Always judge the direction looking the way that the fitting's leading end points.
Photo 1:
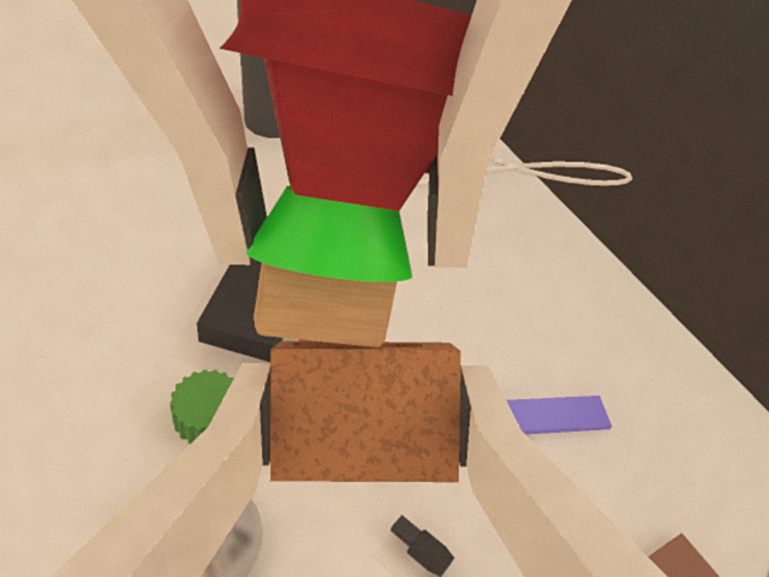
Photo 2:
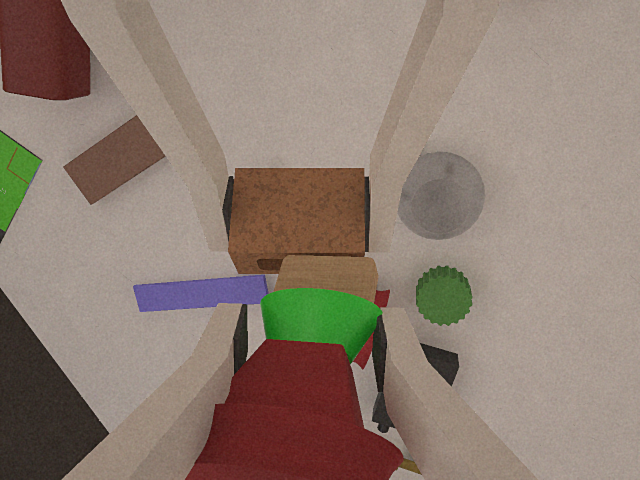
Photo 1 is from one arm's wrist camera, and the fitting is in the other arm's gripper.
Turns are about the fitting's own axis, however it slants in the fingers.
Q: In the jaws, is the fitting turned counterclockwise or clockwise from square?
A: Counterclockwise
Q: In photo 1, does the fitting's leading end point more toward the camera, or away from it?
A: Away
